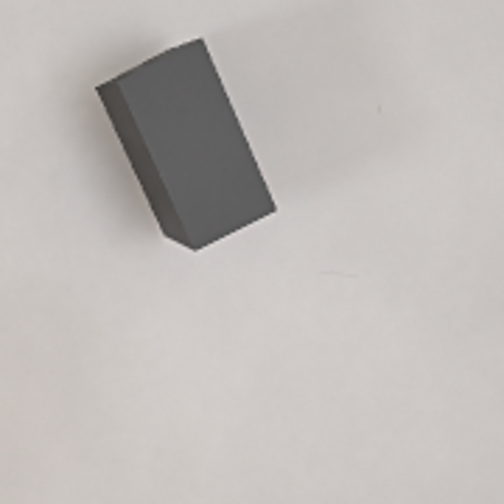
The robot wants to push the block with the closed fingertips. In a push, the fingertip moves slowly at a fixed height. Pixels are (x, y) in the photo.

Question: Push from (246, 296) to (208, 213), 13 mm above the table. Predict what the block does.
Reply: It slides along with almost no turn.
